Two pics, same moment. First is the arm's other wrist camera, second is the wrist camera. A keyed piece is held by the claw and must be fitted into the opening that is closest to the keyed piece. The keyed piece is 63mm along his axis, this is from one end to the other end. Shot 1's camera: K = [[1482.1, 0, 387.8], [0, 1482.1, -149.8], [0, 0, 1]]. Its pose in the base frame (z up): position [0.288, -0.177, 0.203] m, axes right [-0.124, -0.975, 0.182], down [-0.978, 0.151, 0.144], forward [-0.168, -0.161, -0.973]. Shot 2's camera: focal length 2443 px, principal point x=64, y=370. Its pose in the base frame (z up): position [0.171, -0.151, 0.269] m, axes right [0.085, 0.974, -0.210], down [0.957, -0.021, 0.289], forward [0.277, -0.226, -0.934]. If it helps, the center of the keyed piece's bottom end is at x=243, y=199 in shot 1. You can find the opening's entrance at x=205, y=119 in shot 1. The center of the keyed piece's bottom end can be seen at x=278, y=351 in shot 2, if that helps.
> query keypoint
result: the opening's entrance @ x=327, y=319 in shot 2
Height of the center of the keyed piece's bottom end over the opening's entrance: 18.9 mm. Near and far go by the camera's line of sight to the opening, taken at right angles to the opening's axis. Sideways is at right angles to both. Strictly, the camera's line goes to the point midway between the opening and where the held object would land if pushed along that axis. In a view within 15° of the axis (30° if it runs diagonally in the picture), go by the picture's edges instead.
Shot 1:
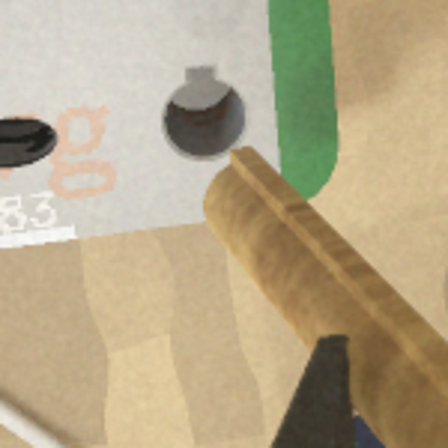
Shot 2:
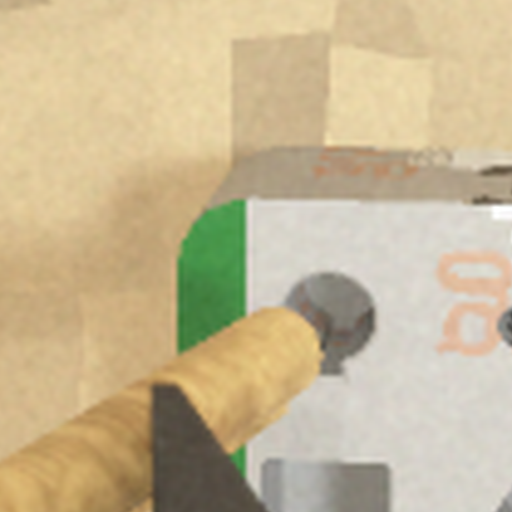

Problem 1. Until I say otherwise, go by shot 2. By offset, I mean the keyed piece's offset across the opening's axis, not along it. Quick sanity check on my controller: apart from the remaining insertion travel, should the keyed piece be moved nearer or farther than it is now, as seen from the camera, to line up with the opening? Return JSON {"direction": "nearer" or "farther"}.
{"direction": "farther"}

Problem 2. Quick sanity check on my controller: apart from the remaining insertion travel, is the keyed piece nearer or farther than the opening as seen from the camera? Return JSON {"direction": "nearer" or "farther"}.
{"direction": "nearer"}

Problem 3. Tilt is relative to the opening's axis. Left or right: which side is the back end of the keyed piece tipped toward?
Left

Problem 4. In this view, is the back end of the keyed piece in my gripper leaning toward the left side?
Yes

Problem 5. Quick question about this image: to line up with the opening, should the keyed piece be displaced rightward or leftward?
It should be displaced rightward.

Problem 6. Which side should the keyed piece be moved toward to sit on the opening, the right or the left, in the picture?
right
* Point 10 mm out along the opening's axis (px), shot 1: x=211, y=150
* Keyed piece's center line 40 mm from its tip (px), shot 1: x=416, y=393
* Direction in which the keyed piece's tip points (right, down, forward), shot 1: [-0.41, -0.15, 0.90]
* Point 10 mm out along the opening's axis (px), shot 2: x=315, y=348
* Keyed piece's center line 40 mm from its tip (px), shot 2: x=84, y=476
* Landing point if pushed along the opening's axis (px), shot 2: x=303, y=296
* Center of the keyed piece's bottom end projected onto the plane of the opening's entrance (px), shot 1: x=228, y=135
